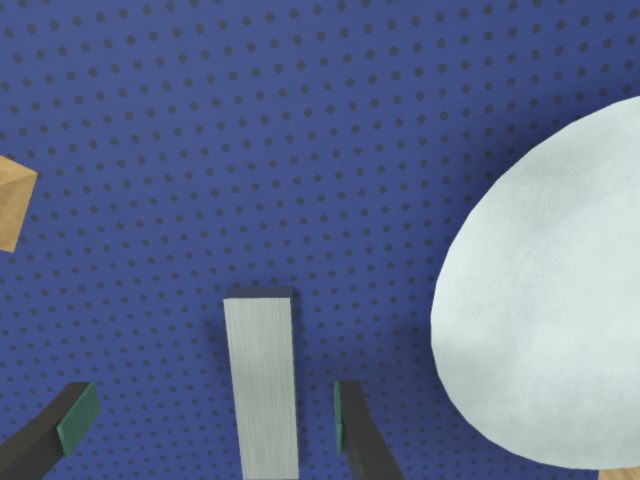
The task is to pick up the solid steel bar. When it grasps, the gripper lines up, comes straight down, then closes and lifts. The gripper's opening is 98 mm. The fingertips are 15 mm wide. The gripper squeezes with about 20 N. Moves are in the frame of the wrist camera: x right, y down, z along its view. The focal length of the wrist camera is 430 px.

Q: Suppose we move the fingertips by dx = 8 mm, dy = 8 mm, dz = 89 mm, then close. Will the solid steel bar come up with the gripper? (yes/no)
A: yes

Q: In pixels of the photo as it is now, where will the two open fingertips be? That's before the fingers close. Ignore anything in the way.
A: [185, 357] and [342, 356]

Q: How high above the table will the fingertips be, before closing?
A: 5 mm

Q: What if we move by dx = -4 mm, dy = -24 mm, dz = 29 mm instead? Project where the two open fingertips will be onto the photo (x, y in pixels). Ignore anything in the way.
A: [120, 323] and [323, 322]
